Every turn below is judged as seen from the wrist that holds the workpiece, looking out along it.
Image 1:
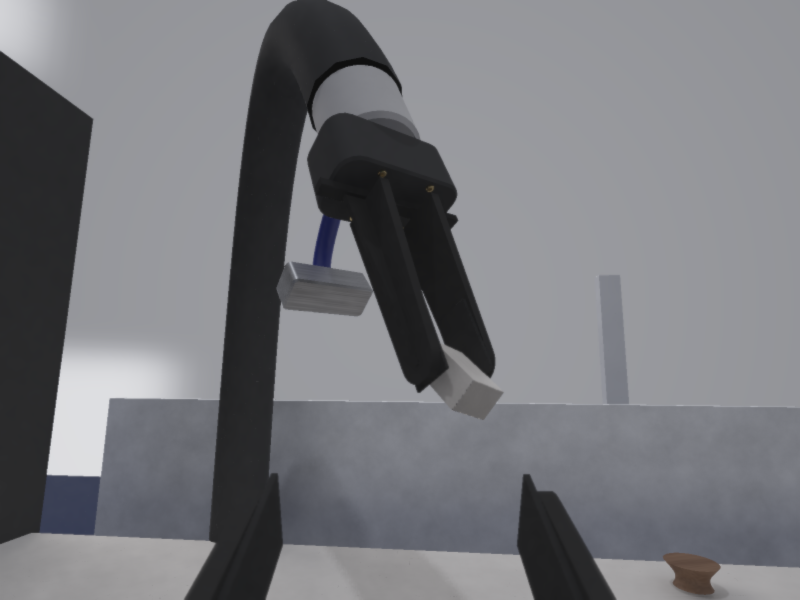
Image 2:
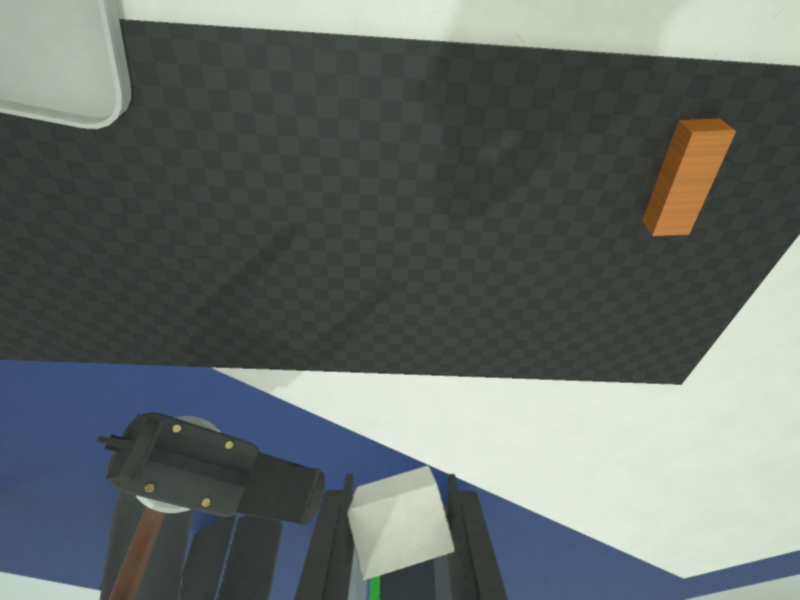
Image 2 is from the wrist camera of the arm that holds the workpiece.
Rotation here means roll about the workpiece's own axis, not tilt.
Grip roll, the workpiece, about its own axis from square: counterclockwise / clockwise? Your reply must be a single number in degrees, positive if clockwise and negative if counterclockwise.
-16
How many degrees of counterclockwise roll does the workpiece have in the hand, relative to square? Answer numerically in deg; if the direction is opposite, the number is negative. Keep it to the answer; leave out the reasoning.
16
